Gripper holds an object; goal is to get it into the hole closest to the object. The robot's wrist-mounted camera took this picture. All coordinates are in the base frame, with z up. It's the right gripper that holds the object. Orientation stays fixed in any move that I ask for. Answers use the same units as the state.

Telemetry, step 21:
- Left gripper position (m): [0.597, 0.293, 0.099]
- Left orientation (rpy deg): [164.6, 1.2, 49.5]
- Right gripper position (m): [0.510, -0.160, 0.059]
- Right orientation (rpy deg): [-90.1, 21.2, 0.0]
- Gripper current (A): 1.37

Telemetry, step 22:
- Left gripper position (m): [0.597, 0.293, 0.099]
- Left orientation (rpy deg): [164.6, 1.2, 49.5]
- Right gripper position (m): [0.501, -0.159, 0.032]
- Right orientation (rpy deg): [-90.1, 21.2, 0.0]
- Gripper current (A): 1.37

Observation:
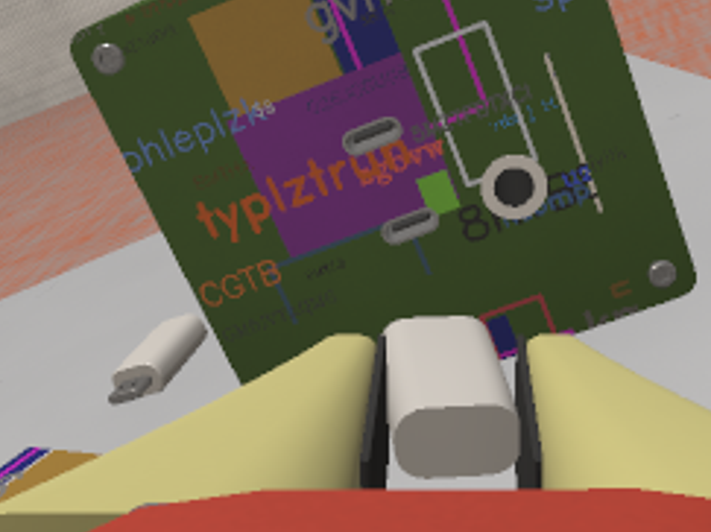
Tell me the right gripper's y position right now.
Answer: -0.159 m
